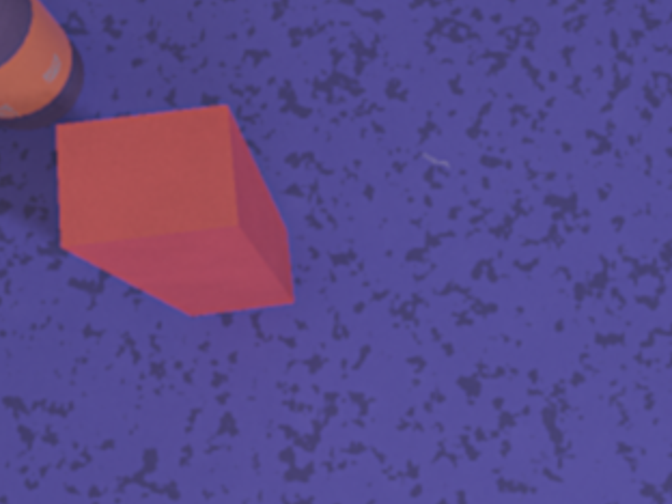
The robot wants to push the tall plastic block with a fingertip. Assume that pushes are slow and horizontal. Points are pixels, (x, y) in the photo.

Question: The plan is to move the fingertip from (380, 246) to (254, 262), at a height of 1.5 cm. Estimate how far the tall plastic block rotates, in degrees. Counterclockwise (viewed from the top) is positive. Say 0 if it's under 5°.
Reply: 0
